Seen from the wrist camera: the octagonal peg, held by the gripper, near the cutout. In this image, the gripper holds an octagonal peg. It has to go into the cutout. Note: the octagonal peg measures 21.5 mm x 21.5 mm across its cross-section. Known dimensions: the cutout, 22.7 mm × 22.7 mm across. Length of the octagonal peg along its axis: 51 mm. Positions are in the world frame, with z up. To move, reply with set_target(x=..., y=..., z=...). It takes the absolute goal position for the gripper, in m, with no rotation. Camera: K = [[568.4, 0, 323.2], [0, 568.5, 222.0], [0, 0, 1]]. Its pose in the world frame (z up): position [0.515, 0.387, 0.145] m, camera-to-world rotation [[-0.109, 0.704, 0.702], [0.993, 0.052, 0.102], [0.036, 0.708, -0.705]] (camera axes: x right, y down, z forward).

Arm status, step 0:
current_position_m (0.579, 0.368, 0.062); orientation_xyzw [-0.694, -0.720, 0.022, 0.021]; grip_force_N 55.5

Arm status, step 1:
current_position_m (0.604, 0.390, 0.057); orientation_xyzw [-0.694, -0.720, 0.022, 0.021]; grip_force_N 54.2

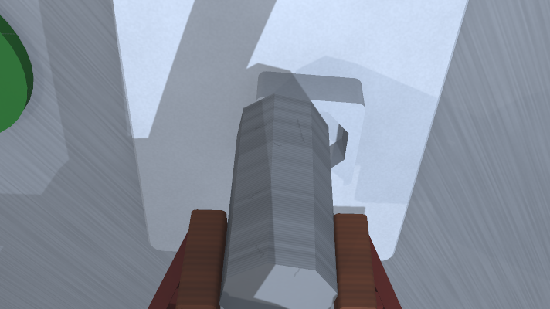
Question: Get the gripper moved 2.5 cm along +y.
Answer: set_target(x=0.604, y=0.415, z=0.057)
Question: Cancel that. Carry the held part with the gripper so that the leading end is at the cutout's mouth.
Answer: set_target(x=0.617, y=0.398, z=0.045)
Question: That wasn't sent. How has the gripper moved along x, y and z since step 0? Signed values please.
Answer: (0.025, 0.022, -0.005)
